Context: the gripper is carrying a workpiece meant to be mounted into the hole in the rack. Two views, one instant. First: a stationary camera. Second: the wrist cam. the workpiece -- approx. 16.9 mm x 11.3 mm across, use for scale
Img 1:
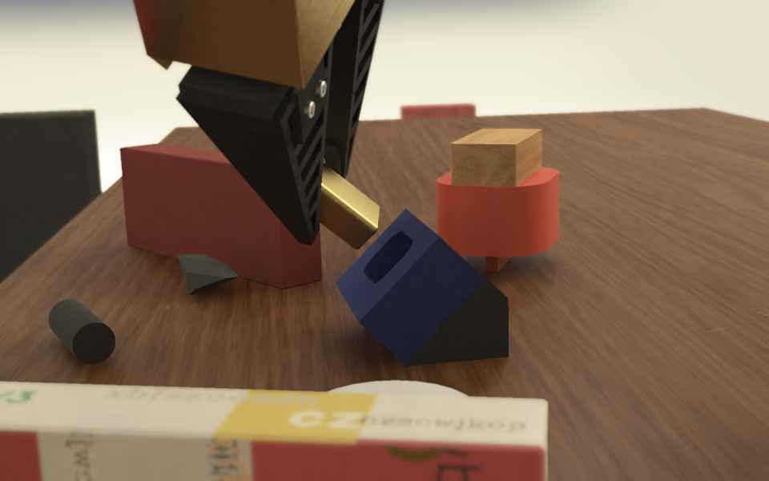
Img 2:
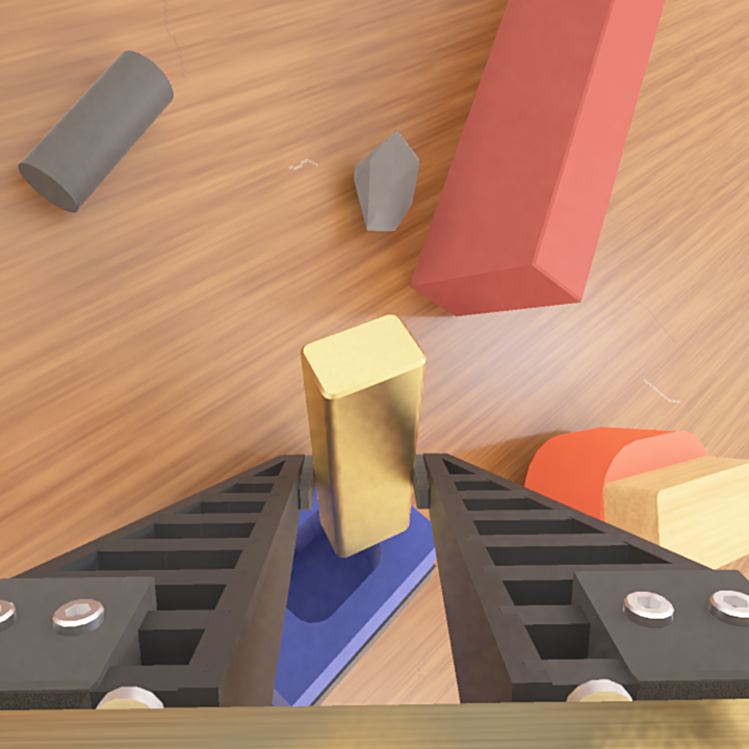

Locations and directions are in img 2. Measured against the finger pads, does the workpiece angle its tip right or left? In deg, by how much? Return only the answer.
0°
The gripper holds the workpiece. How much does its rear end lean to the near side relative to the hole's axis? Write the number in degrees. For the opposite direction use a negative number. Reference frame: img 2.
-2
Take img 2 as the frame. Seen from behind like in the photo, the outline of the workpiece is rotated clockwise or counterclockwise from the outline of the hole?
clockwise
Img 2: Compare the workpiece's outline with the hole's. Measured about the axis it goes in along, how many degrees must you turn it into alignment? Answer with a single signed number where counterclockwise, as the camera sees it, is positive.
+22 degrees
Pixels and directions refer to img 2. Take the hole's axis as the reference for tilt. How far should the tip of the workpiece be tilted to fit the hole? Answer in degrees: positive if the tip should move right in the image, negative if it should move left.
-5°
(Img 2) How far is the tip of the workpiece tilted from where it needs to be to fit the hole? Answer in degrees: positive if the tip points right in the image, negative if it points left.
+5°
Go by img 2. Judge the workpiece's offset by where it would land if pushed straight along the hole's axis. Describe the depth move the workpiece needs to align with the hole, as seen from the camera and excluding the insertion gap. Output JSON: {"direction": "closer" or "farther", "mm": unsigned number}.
{"direction": "closer", "mm": 6.8}
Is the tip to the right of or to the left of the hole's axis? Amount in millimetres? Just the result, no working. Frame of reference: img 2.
7.6 mm right
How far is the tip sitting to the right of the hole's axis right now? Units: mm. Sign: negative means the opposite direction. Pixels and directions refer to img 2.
7.6
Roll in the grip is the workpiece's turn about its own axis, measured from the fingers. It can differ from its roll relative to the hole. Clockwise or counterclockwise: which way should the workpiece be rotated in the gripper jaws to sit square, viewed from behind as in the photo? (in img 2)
Clockwise
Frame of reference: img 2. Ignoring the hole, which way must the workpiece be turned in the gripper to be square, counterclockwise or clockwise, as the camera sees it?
It must be turned clockwise in the gripper.
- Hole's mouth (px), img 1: (387, 256)
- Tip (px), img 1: (368, 228)
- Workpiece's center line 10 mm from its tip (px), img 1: (345, 210)
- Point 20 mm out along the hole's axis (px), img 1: (342, 215)
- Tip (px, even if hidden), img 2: (364, 522)
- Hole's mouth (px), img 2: (322, 561)
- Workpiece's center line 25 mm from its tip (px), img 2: (363, 462)
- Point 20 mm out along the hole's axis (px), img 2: (326, 524)
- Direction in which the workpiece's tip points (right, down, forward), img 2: [-0.01, 0.61, 0.79]
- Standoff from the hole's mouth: 8.3 mm
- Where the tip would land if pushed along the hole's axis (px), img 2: (361, 537)
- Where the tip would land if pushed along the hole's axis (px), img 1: (386, 245)
